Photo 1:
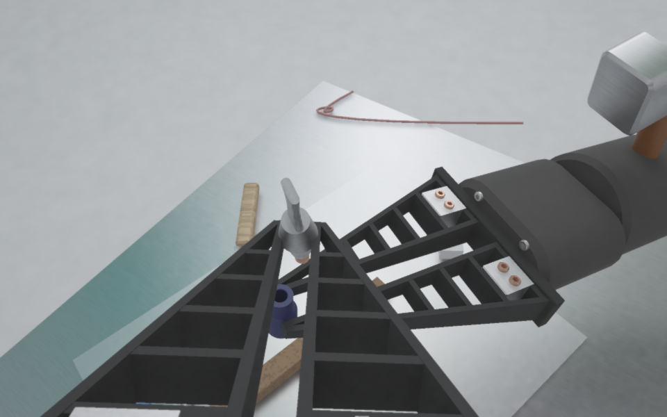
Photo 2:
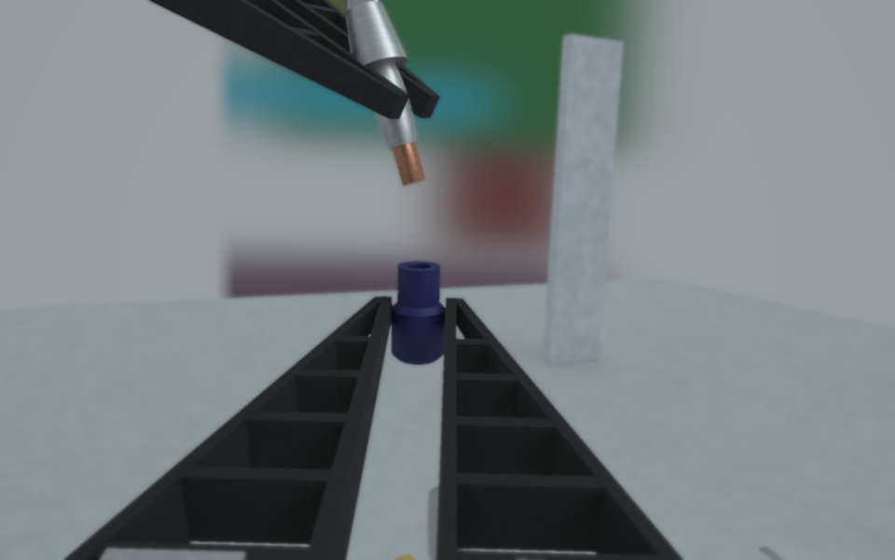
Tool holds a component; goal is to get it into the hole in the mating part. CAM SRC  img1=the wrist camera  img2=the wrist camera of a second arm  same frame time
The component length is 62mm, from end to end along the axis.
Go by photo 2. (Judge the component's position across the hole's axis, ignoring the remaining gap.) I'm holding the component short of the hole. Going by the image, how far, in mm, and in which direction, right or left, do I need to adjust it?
1.4 mm, right
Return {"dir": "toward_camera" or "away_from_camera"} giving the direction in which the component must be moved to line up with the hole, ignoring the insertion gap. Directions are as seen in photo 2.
{"dir": "away_from_camera"}
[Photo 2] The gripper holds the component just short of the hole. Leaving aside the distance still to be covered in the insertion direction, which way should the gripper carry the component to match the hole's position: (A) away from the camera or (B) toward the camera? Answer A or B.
A
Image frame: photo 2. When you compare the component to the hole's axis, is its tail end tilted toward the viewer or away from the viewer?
away
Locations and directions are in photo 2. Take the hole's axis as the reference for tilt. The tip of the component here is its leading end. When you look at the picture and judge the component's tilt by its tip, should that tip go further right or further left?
The tip should go further left.
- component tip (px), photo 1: (302, 256)
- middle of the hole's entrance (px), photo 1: (280, 295)
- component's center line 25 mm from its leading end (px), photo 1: (298, 235)
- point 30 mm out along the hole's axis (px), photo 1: (277, 249)
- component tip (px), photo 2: (414, 182)
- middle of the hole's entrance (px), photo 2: (419, 265)
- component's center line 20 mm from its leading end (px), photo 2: (389, 96)
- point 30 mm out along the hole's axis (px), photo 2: (420, 142)
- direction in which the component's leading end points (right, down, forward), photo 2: [0.28, 0.96, 0.05]
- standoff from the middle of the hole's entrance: 21.5 mm
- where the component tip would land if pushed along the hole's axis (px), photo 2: (413, 274)
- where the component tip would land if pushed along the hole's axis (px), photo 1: (302, 288)
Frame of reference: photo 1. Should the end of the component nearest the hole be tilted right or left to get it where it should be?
left
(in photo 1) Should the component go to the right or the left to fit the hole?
It should go to the left.
